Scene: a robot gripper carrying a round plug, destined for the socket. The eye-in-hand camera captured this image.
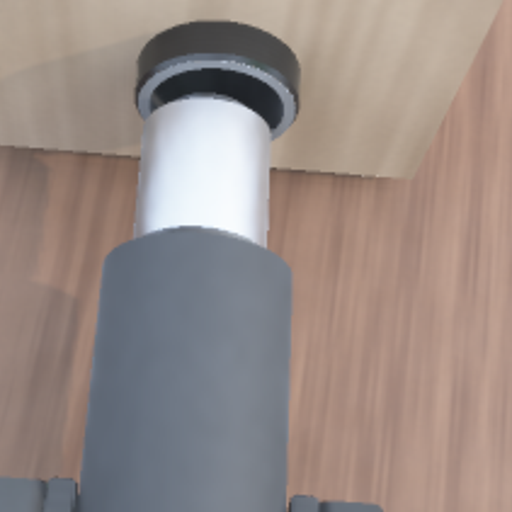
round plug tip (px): (208, 119)
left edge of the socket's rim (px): (149, 104)
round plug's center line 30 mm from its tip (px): (183, 482)
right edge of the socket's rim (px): (283, 113)
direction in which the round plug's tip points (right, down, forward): [0.05, -0.93, 0.36]
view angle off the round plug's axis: 56.6°
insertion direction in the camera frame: [0.05, -0.93, 0.36]
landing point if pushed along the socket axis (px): (208, 117)
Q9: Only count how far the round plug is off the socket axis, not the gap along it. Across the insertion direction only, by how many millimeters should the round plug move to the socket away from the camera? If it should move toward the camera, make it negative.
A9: -1.3 mm
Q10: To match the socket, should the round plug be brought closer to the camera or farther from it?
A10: Closer
